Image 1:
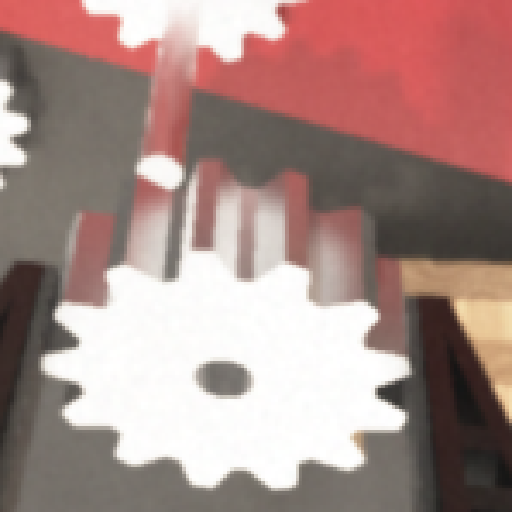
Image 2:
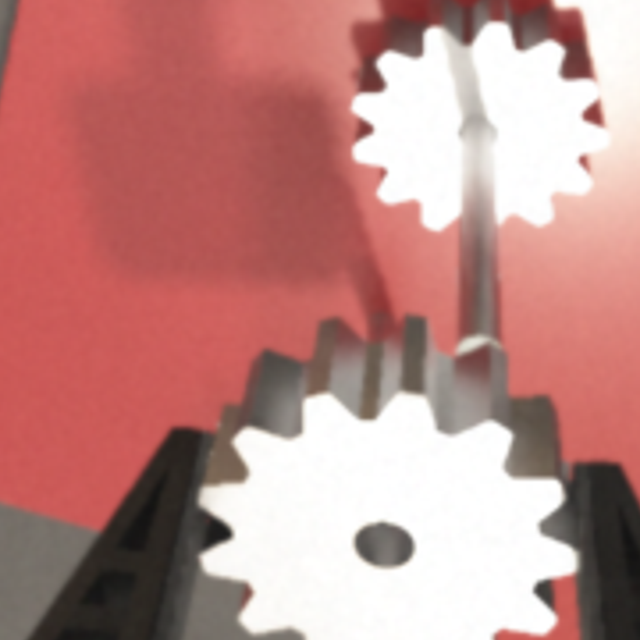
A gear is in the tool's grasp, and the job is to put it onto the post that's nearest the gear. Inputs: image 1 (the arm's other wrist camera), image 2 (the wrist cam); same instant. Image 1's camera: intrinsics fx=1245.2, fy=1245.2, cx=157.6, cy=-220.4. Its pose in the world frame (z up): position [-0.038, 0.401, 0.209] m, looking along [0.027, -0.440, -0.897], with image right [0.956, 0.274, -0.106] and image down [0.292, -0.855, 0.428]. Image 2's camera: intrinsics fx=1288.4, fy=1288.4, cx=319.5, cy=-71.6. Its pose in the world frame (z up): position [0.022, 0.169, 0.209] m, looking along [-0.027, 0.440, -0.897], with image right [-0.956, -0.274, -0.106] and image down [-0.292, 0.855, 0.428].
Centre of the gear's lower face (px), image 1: (230, 282)
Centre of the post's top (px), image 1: (159, 173)
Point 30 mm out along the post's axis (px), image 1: (132, 363)
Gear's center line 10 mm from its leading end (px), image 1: (225, 356)
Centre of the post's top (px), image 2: (479, 354)
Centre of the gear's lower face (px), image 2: (391, 457)
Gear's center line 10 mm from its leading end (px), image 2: (386, 524)
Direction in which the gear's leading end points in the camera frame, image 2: [0.11, -0.36, 0.93]
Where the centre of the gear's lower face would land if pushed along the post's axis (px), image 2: (398, 349)
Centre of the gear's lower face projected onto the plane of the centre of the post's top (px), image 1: (237, 178)

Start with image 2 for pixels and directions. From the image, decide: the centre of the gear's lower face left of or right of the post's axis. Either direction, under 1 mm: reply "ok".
Left

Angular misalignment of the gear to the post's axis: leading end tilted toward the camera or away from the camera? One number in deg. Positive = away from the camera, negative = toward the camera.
+4

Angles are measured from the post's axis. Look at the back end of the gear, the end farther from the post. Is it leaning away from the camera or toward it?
Toward it
